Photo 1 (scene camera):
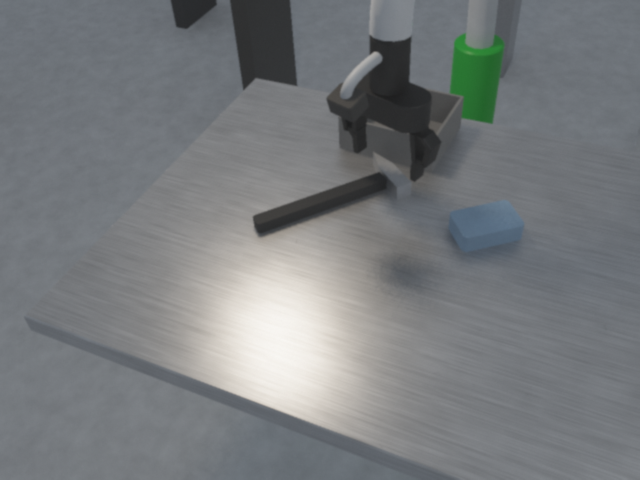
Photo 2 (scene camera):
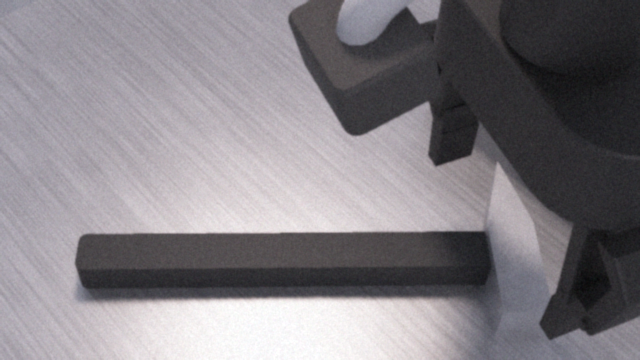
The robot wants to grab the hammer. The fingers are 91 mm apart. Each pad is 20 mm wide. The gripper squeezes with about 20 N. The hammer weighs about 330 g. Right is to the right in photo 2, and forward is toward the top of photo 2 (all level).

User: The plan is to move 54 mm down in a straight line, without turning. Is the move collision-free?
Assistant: No.
